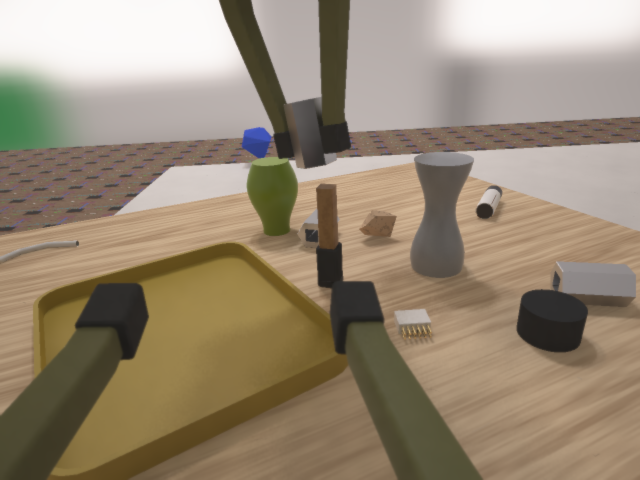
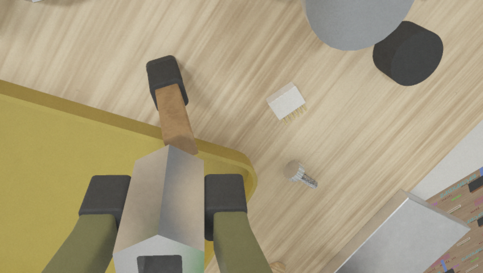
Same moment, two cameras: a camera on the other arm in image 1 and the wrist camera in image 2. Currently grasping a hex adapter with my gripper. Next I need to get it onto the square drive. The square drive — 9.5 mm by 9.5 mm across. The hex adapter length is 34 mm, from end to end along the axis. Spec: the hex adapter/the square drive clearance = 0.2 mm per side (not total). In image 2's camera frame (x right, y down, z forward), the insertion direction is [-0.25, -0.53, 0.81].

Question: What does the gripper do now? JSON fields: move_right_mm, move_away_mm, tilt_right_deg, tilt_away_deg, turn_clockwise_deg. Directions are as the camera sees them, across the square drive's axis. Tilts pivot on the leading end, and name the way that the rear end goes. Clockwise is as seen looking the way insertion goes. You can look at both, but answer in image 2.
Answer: {"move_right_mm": 4.9, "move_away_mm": -0.7, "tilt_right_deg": 10, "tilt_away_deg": 1, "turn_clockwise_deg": -15}
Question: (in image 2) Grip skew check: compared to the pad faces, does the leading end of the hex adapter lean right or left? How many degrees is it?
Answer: 0°
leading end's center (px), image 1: (316, 164)
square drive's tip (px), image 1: (326, 186)
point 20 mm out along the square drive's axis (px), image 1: (324, 151)
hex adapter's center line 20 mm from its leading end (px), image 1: (309, 127)
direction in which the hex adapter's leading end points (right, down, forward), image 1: [0.19, 0.93, 0.32]
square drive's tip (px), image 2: (181, 147)
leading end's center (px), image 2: (170, 175)
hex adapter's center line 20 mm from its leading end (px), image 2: (165, 223)
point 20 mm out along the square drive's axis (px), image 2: (190, 185)
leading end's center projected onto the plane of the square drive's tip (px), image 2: (166, 151)
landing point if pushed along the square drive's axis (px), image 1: (318, 185)
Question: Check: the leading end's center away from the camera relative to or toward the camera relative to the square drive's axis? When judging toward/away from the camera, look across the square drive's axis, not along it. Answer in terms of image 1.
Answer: away
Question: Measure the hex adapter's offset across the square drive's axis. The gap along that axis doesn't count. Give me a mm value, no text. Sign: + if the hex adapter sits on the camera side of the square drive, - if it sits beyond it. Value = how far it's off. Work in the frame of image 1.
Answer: -1.6
